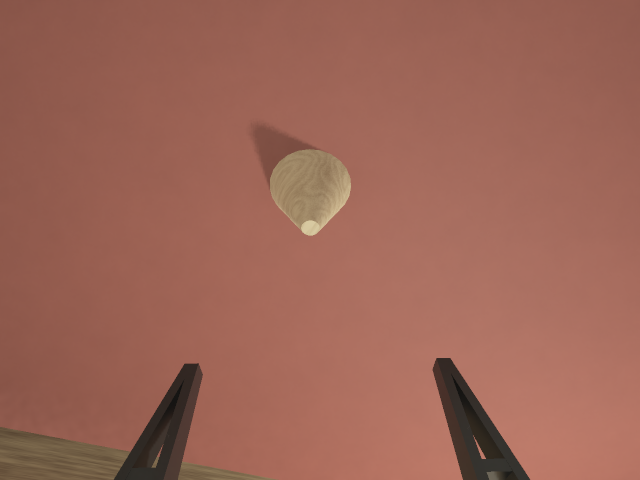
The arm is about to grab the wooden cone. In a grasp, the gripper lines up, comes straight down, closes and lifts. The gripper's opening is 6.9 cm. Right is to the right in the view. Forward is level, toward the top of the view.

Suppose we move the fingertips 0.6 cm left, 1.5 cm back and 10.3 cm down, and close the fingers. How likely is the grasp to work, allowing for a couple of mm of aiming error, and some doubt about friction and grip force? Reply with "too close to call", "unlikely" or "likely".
likely

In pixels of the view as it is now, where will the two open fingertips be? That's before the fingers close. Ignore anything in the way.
(240, 215) and (366, 213)
